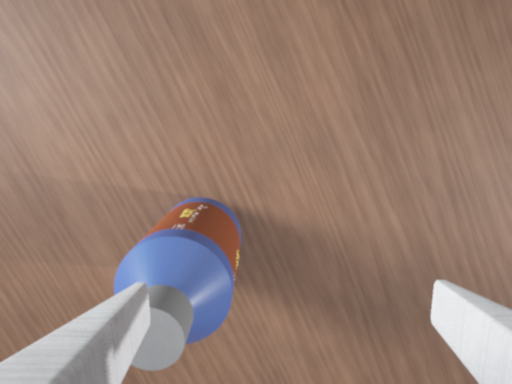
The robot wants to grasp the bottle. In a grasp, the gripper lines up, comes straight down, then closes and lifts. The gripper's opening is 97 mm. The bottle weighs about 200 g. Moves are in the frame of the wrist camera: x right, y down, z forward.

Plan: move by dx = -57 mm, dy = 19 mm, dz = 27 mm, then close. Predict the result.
It's held firmly, and lifts cleanly.

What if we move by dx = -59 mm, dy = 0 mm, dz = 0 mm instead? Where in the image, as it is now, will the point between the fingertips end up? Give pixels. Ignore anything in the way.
(117, 301)

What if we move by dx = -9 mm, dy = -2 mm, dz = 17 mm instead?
(262, 282)

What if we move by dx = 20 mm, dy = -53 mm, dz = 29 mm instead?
(330, 157)

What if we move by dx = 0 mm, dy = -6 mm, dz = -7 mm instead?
(292, 290)

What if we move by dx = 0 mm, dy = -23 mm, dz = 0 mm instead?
(290, 234)

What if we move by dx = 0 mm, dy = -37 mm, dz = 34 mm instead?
(282, 194)

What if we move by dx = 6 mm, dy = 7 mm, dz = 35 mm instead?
(296, 292)

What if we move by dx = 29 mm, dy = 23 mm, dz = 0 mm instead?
(375, 369)
